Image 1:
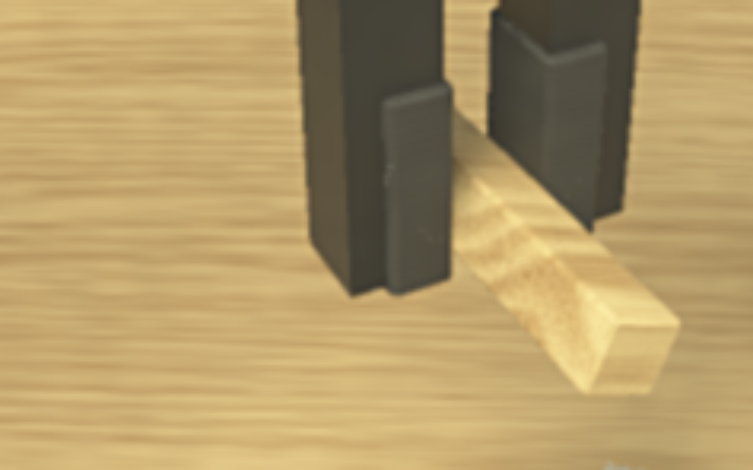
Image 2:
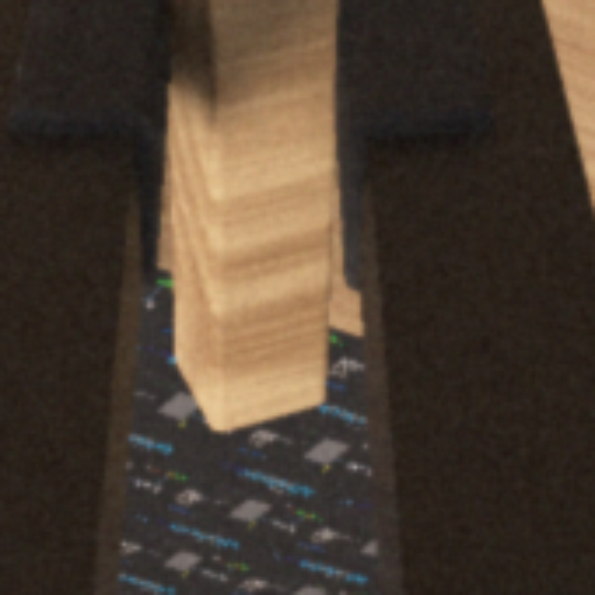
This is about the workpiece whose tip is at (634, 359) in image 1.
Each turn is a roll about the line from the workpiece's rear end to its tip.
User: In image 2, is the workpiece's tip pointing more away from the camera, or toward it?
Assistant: away

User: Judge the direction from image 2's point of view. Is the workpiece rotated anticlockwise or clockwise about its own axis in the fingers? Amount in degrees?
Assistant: 22 degrees anticlockwise

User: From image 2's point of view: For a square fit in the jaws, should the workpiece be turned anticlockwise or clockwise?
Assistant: clockwise

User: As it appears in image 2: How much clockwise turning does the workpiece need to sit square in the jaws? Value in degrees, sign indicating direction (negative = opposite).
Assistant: 22

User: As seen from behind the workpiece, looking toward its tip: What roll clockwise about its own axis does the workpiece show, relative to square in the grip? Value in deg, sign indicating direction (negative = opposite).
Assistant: -22
